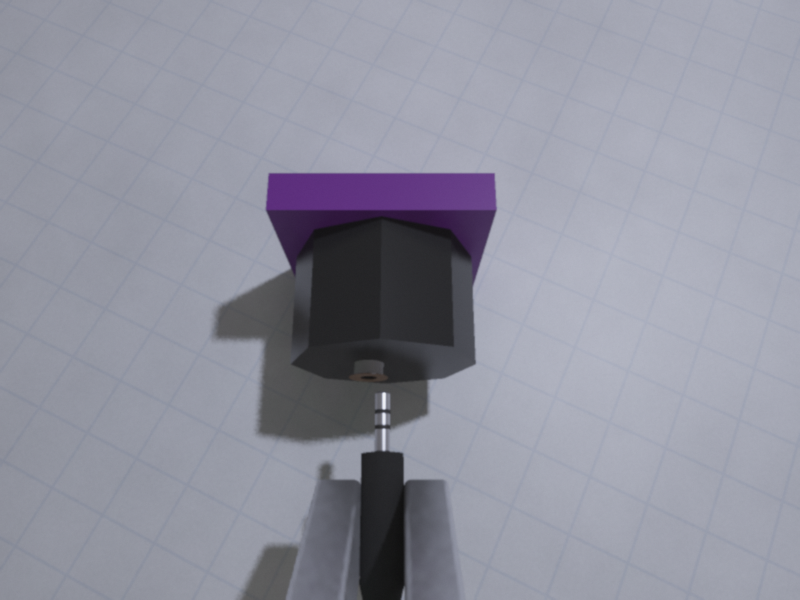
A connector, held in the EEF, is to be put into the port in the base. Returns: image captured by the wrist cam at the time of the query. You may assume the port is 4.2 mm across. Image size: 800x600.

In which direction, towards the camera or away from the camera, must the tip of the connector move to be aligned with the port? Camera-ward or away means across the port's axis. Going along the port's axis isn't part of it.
away
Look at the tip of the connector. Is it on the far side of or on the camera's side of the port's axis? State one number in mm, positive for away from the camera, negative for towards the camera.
-10.9
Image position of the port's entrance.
(368, 377)
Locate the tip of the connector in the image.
(382, 392)
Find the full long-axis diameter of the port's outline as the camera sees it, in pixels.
17
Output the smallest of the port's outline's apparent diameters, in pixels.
4
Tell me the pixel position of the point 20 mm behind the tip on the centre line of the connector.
(382, 481)
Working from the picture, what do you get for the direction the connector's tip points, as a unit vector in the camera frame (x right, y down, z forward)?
[-0.01, -0.94, 0.33]
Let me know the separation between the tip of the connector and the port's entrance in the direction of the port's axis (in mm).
5.8
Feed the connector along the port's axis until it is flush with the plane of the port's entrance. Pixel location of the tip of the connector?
(382, 367)
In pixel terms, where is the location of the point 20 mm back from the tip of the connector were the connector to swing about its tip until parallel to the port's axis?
(381, 481)
